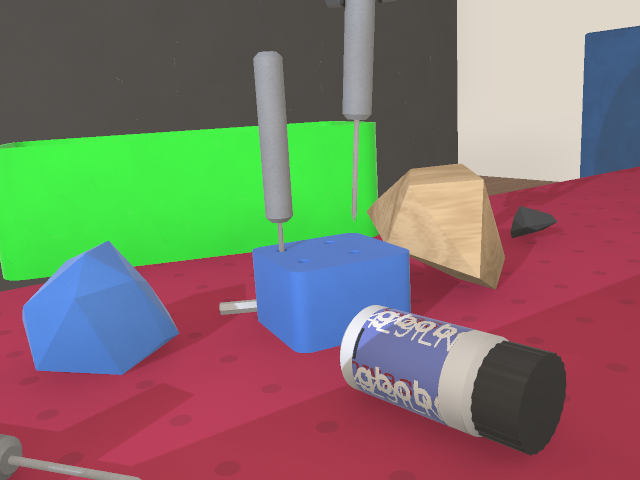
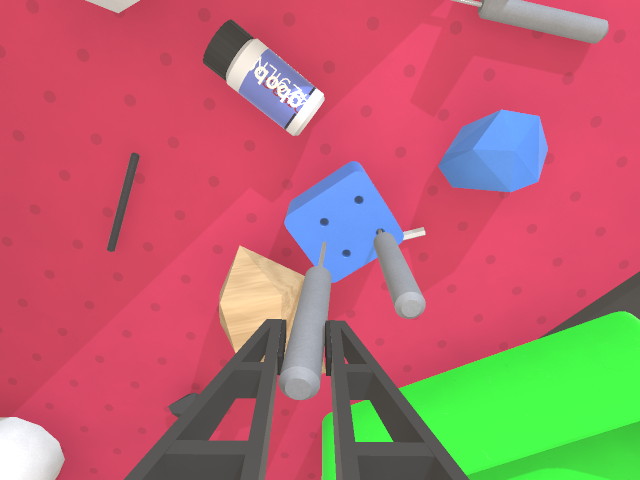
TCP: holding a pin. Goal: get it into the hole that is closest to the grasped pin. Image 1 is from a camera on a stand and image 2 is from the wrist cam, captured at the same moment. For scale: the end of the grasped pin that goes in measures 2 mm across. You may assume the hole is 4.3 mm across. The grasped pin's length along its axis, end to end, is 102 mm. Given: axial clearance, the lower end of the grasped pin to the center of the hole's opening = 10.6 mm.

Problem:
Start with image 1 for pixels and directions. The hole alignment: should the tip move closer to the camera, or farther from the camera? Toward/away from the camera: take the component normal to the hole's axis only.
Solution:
Closer
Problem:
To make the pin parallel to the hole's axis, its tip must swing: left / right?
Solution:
Right
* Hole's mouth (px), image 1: [354, 252]
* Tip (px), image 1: [353, 221]
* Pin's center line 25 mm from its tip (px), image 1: [355, 156]
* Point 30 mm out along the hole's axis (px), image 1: [350, 173]
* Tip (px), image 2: [324, 241]
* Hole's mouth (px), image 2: [324, 222]
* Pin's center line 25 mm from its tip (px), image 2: [321, 262]
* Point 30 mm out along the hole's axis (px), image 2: [324, 243]
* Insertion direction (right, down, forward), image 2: [-0.01, -0.35, 0.94]
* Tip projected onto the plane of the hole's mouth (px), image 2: [324, 234]
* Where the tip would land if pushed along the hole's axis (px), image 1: [355, 248]
